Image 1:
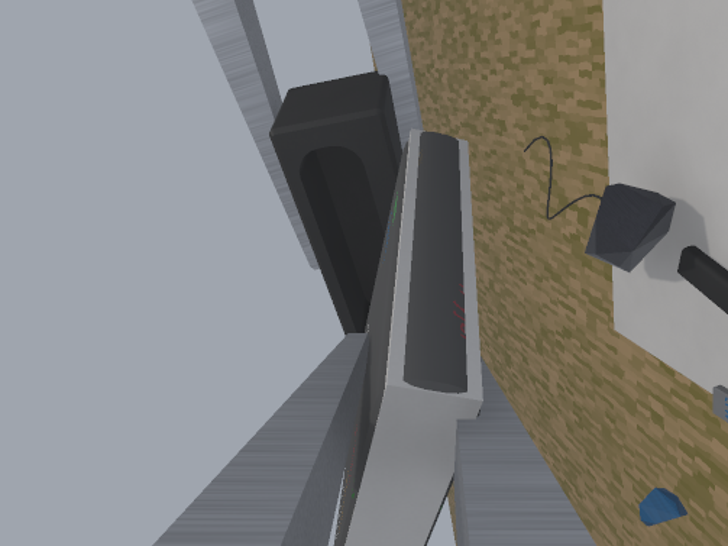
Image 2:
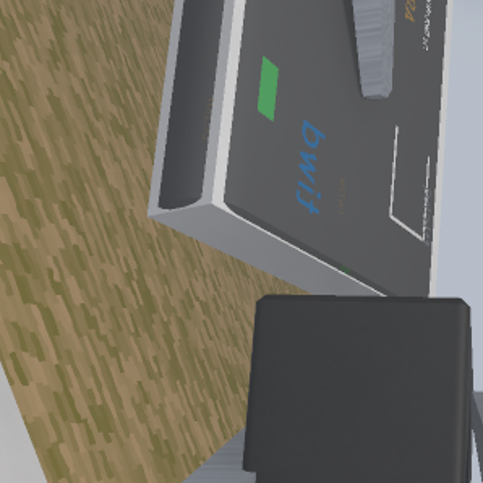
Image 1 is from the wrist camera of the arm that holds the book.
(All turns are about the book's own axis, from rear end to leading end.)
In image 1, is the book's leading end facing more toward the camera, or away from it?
away
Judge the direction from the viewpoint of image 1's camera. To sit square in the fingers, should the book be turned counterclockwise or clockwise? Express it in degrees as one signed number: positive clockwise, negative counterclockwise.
-12
